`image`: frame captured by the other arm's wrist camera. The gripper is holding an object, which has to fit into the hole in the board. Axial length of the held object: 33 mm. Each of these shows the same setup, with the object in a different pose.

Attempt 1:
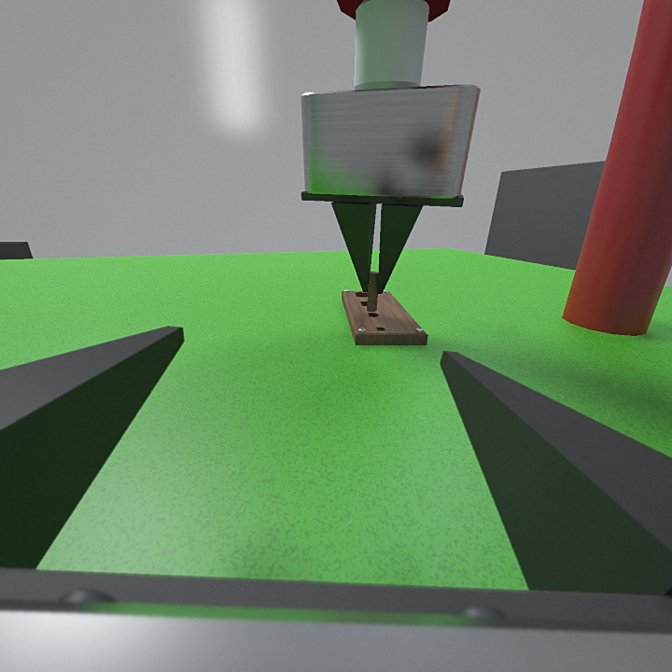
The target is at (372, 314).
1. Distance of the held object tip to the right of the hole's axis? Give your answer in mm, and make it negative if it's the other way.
-1.9
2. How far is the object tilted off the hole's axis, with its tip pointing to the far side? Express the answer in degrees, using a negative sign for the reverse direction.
-1
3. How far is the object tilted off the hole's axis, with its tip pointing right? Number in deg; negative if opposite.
0

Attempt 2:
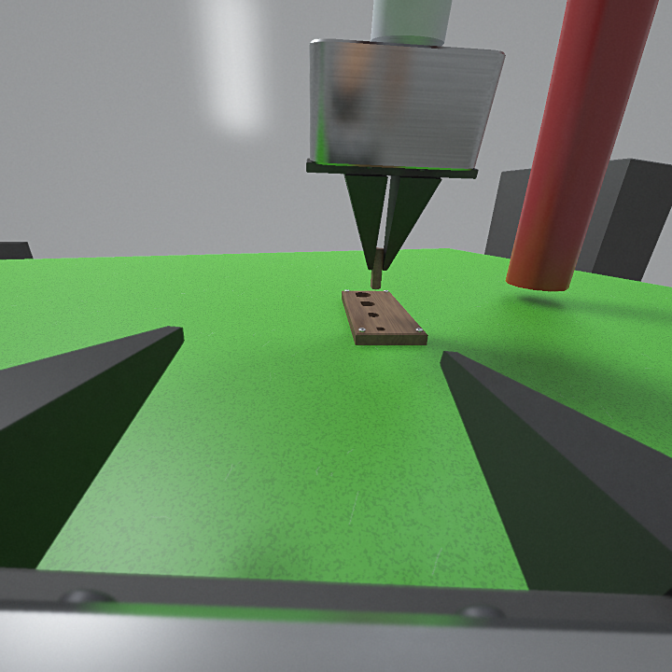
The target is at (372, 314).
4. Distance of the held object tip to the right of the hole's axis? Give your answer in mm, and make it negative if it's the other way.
0.0
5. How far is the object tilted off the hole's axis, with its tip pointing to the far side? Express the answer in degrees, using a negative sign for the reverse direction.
0
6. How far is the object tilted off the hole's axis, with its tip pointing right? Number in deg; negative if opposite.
0

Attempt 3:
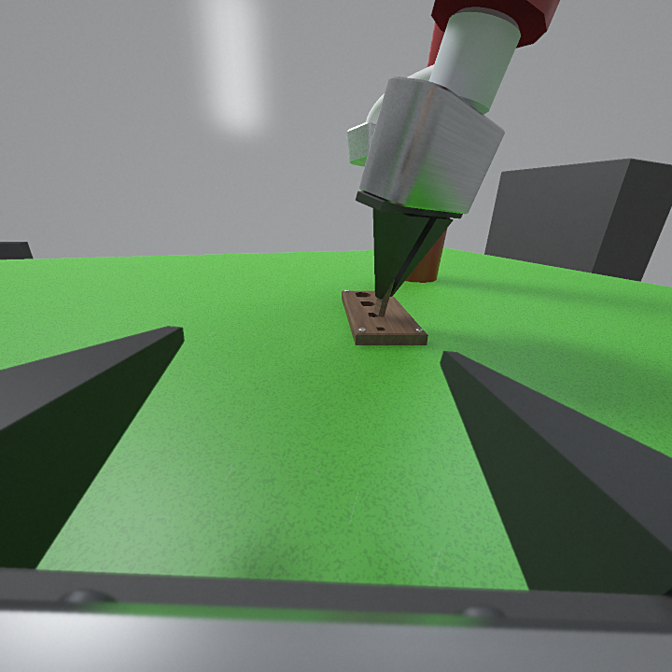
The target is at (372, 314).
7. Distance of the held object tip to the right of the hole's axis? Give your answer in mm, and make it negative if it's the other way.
5.2
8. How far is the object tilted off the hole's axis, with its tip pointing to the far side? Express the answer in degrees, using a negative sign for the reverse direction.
-3
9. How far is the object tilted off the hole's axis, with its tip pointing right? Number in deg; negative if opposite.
-10

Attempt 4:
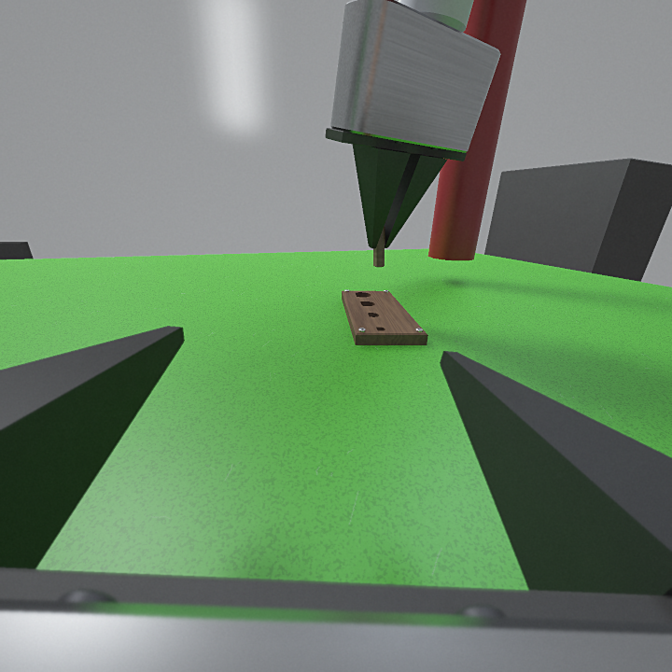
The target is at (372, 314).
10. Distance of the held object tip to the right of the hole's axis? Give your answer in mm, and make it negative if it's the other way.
1.7
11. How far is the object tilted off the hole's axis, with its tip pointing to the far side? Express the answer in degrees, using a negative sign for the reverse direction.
-2
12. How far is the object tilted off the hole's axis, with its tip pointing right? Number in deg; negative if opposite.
4

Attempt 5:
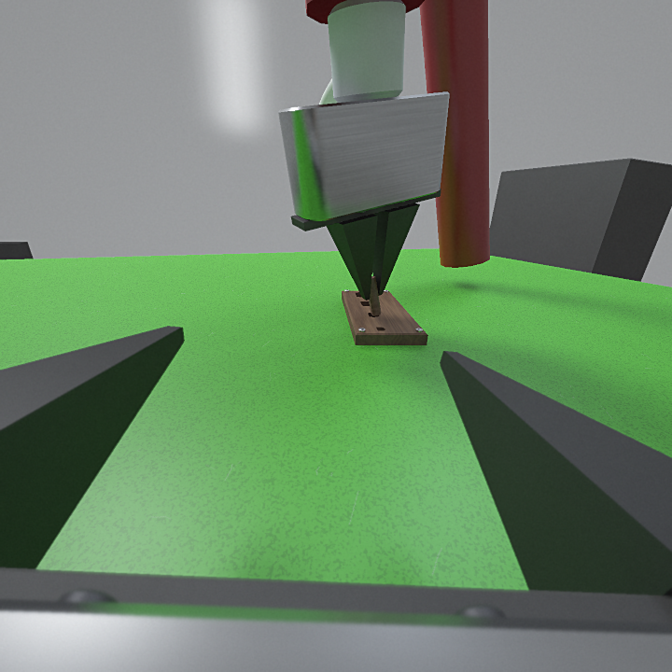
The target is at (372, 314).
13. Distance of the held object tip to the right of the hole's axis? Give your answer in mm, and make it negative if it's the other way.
2.5
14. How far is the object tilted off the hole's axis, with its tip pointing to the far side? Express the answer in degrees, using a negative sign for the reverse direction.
3
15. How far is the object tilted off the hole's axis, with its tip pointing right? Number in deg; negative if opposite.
13

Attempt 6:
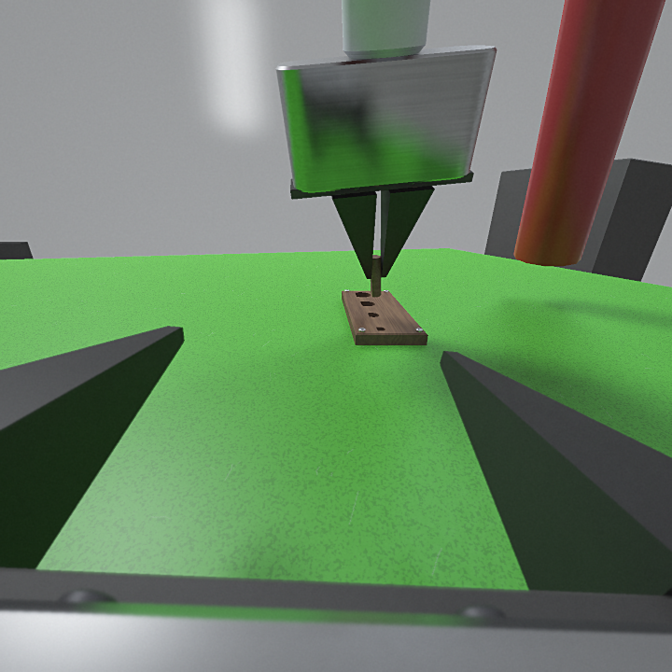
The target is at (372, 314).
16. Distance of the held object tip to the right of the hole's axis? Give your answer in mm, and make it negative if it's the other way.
0.8
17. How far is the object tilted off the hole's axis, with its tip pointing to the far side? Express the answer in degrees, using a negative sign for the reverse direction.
9
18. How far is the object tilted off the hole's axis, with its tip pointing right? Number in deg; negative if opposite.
5

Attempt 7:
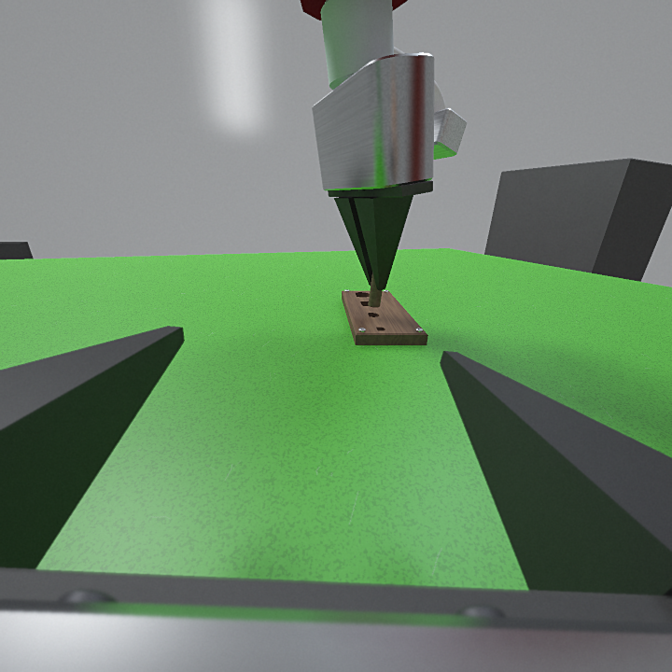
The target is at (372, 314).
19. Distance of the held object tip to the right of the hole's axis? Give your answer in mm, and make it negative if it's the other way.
0.5
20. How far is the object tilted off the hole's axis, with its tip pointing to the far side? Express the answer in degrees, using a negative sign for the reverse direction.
-1
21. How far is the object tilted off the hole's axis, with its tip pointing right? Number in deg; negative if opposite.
-4

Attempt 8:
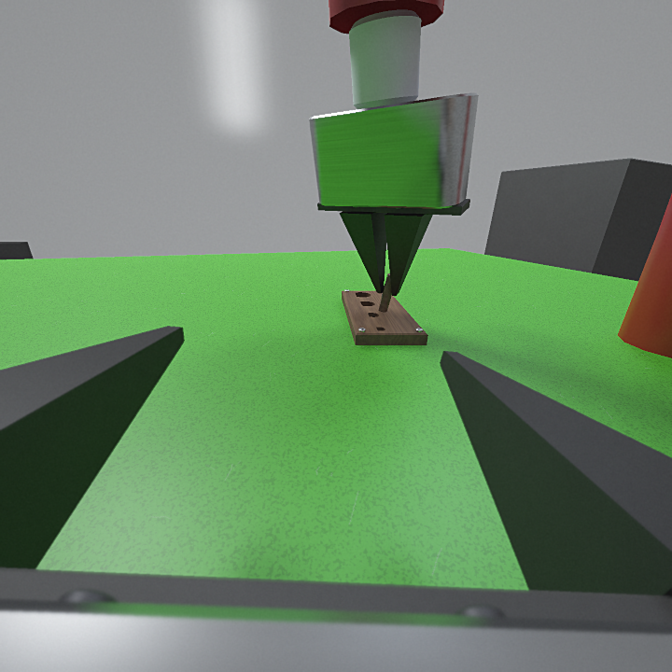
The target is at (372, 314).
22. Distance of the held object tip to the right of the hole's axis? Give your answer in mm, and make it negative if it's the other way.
7.7
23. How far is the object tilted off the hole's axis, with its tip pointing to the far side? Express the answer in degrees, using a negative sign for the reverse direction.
-2
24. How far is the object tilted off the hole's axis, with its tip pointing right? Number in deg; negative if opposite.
-10
